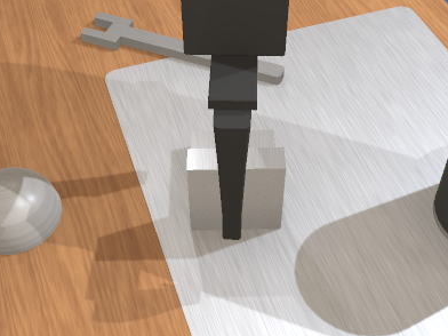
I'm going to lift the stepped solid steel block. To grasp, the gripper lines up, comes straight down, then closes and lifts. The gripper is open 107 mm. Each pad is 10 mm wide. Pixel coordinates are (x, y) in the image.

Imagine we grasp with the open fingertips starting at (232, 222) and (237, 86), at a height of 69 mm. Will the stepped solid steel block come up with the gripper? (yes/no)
no
